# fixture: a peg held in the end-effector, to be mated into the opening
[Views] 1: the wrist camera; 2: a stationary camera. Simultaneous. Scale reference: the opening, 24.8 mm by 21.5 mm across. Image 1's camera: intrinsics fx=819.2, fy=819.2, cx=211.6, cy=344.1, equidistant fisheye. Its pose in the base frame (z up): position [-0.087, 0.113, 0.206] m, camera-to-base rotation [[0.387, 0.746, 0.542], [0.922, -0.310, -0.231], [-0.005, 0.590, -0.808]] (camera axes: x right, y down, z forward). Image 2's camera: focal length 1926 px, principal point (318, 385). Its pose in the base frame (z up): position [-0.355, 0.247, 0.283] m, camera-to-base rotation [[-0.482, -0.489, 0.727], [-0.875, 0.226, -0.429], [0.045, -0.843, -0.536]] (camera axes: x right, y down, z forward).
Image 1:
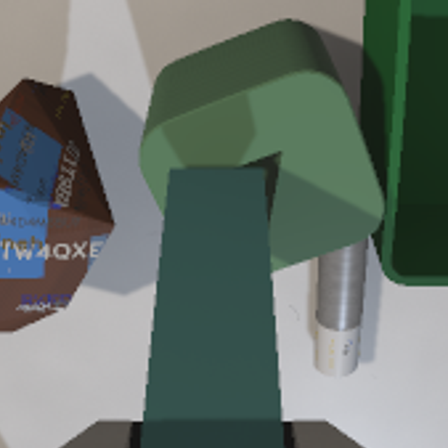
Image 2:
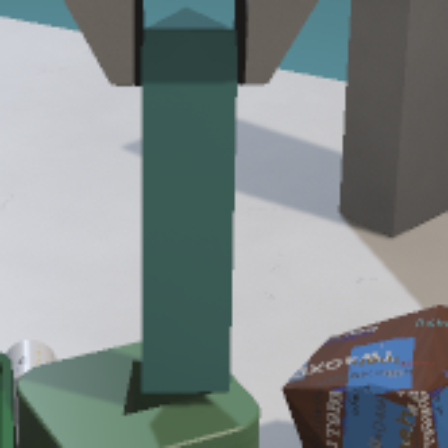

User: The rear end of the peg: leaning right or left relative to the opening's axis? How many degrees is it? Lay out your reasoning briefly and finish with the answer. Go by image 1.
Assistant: Tip at (216, 190)
50 mm back along its center line: (214, 340)
If it were straight, that would be at (216, 319)
The difference has a component of 3.1 px left
At about 5.93 px/mm, that's 3.1 / 5.93 = 0.5 mm
Its rear end leans asin(0.5 / 50) = 1° that way, so its tip points right
=> left, 1°

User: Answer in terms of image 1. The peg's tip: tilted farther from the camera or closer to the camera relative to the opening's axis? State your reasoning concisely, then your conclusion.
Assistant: If it were straight, the peg would be seen about 25° from end-on
It's seen about 31° from end-on
Its rear end leans 31 - 25 = 6° farther from the camera, so its tip points closer to the camera
=> closer

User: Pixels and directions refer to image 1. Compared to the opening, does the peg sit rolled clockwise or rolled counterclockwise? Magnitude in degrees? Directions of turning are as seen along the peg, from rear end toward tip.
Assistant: clockwise, 23°

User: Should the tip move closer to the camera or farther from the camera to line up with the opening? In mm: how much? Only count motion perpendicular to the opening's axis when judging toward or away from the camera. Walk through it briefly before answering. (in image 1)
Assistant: Image 1: tip at (216, 190), opening at (242, 196)
Image 2: tip at (184, 382), opening at (158, 388)
Let g be the gap along the axis, d the offset away from image 1's camera, and s the offset to the right in image 1
s ≈ -5.7 mm
In image 1 it looks -1.7 mm out along the axis: 0.44 g + 0.9 d + 0.03 s = -1.7
In image 2 it looks 1.4 mm out along the axis: 0.84 g + 0.54 d - 0.04 s = 1.4
Solving: g = 3.6 mm, d = -3.5 mm
=> farther, 3.5 mm
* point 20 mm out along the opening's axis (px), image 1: (244, 239)
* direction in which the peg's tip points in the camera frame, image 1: [0.01, -0.66, 0.75]
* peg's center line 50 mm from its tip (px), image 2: (186, 179)
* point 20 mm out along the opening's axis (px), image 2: (158, 314)
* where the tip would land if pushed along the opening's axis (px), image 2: (184, 395)
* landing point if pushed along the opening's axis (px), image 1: (216, 183)

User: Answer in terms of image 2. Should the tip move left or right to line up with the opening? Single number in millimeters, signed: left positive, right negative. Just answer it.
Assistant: 5.9

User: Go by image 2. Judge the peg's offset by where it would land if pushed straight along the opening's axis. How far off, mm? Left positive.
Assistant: -5.9 mm
